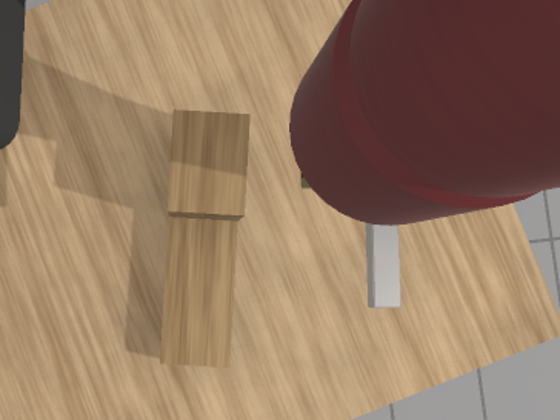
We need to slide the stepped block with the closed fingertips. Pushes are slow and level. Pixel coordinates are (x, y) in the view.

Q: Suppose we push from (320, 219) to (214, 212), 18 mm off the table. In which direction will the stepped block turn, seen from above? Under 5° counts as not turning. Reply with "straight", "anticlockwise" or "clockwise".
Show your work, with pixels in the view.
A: In the view, it goes mostly left.
The center of mass is at (203, 212).
The push's line passes through the center of mass.
Pushing left, through the center of mass, slides it with almost no turn.
Answer: straight
